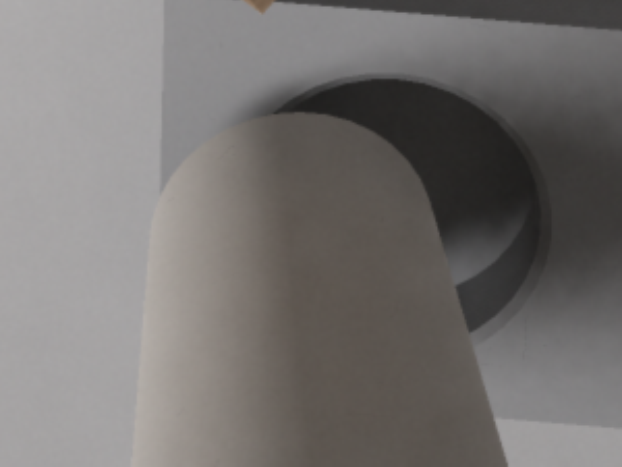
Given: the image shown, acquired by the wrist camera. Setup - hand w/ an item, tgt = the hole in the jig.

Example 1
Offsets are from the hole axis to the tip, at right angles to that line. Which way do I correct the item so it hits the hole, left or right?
right
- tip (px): (293, 242)
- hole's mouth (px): (387, 225)
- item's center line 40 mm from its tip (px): (314, 435)
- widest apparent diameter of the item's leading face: 285 px
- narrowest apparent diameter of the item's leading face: 249 px
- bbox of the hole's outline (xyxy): [235, 83, 541, 358]
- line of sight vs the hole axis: 28°
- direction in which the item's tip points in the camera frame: [-0.14, -0.32, 0.94]
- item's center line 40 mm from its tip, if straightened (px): (248, 433)
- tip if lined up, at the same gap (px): (384, 255)
